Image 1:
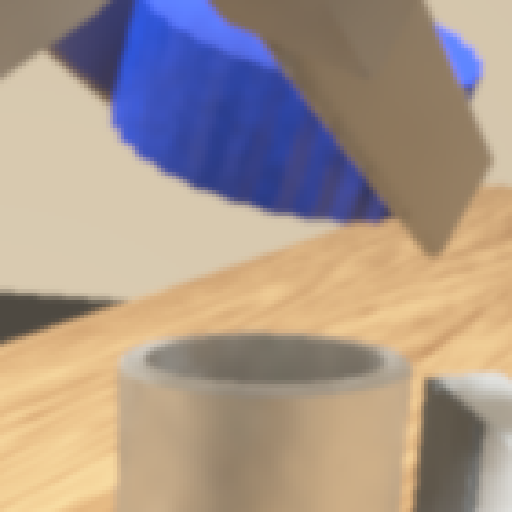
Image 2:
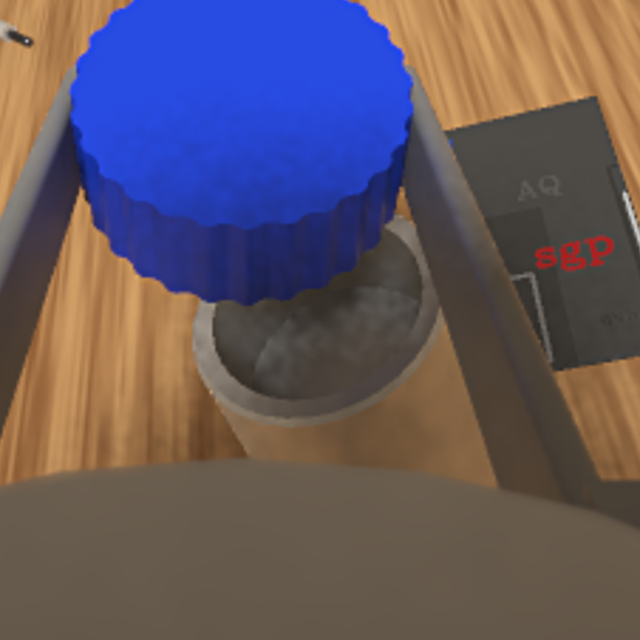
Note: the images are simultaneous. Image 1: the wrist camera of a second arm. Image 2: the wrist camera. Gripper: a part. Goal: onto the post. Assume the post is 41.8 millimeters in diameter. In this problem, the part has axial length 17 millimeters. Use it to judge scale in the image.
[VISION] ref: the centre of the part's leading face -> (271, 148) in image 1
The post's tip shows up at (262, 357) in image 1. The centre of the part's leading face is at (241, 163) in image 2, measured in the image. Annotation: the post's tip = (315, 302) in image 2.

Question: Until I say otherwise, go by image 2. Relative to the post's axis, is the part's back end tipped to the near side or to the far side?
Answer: Near side

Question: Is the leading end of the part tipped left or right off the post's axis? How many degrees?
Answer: Left, 16°

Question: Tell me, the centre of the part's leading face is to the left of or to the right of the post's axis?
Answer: Left

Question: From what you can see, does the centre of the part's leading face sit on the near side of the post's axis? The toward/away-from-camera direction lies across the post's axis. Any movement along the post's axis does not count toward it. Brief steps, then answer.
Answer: Image 2: leading end at (241, 163), post at (315, 302)
Image 1: leading end at (271, 148), post at (262, 357)
Let g be the gap along the axis, d the offset away from image 2's camera, and s the offset to the right in image 2
s ≈ -0.8 mm
In image 2 it looks 21.9 mm out along the axis: 0.67 g + 0.74 d = 21.9
In image 1 it looks 28.8 mm out along the axis: 0.98 g + 0.2 d - 0.02 s = 28.8
Solving: g = 28.6 mm, d = 3.7 mm
Final answer: No
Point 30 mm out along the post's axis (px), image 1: (274, 140)
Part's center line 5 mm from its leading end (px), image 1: (282, 113)
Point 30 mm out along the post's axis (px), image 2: (250, 170)
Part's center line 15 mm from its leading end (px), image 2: (241, 95)
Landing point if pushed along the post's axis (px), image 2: (302, 288)
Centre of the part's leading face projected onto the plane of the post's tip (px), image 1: (260, 352)
